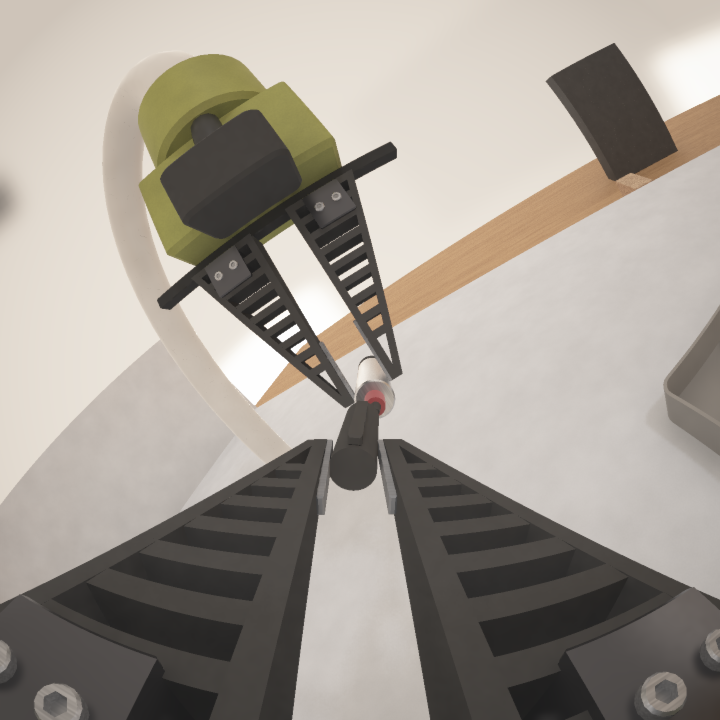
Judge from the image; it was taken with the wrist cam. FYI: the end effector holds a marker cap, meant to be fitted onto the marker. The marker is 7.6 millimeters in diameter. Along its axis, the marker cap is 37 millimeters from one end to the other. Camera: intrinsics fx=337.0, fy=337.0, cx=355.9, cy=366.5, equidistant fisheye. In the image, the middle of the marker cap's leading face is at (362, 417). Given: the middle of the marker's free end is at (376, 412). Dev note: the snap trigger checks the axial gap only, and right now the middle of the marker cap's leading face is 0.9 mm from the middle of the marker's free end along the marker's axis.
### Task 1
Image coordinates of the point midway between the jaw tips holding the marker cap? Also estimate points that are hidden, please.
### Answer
(355, 446)

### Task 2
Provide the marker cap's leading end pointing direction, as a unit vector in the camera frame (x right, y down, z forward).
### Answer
[0.07, -0.16, 0.98]

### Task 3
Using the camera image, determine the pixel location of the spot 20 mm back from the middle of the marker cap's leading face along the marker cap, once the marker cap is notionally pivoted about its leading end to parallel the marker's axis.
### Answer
(361, 439)

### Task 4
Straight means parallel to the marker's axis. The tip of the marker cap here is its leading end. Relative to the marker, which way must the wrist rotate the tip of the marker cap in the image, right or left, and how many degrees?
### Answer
Left, 3 degrees

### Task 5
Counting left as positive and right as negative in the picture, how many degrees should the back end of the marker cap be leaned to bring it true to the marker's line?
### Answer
-3°

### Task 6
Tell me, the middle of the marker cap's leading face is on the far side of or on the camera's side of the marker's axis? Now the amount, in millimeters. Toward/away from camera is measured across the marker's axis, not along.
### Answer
1 mm to the far side

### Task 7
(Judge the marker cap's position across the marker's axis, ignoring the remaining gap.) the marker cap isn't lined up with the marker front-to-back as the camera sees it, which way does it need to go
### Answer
forward, toward the camera
